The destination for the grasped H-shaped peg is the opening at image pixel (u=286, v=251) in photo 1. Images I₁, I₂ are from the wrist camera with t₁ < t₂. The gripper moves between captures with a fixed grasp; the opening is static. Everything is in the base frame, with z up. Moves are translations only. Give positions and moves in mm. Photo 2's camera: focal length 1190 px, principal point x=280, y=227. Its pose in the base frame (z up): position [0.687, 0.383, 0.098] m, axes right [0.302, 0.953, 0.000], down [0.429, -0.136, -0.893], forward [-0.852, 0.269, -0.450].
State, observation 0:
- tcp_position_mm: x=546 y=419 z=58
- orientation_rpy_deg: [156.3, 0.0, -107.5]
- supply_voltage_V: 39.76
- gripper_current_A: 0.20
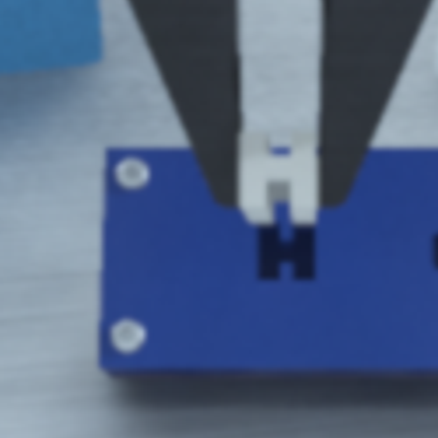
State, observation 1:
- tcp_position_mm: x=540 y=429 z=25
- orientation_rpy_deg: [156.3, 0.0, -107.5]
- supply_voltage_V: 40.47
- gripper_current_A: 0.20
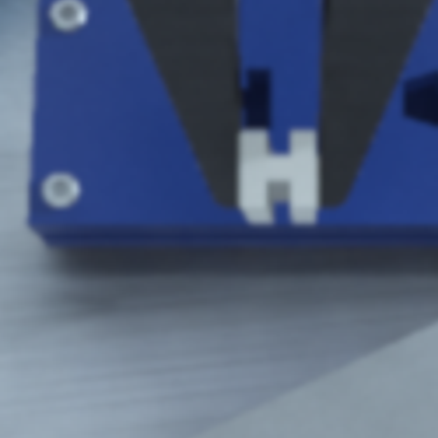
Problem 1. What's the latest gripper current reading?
0.20 A
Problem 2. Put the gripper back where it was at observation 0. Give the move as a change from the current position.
x=6 y=-10 z=33
